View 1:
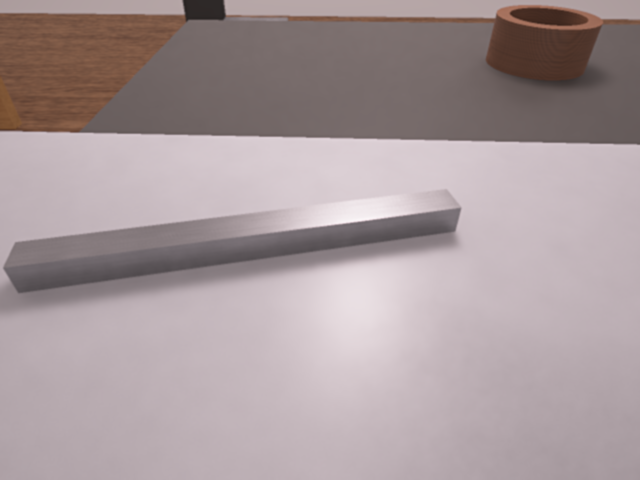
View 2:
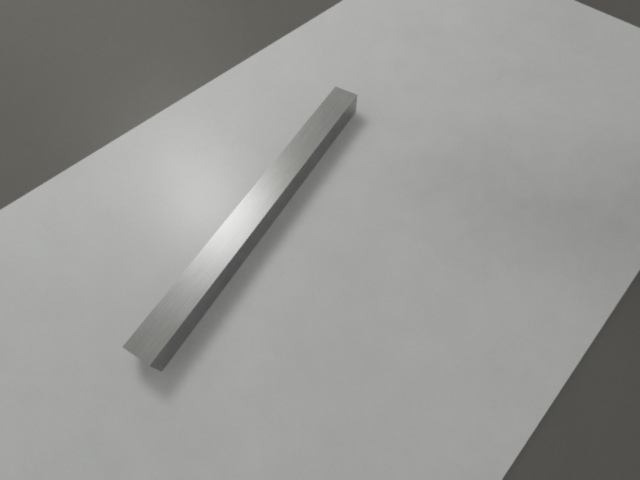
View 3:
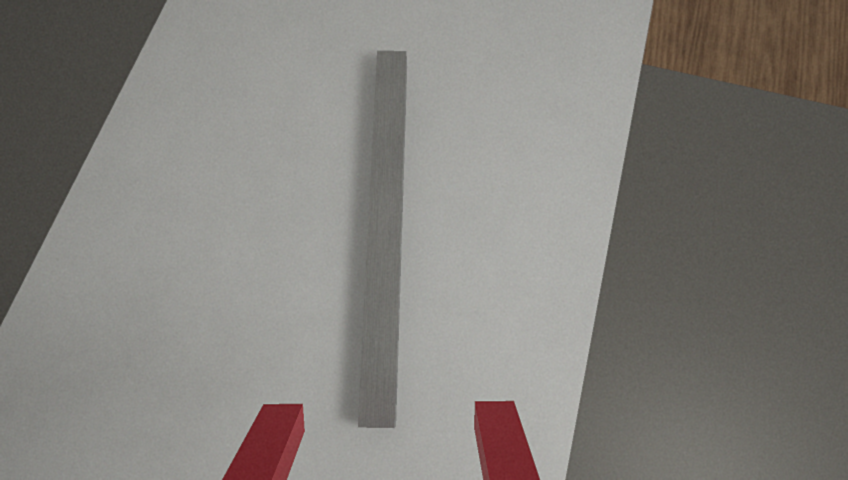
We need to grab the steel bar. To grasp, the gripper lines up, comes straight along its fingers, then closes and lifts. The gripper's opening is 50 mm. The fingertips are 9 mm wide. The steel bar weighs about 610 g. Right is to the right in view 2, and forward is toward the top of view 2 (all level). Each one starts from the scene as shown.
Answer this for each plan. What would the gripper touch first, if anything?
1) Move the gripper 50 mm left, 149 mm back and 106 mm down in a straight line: Nothing
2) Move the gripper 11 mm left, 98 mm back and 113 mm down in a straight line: Nothing
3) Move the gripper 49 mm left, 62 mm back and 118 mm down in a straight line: Nothing
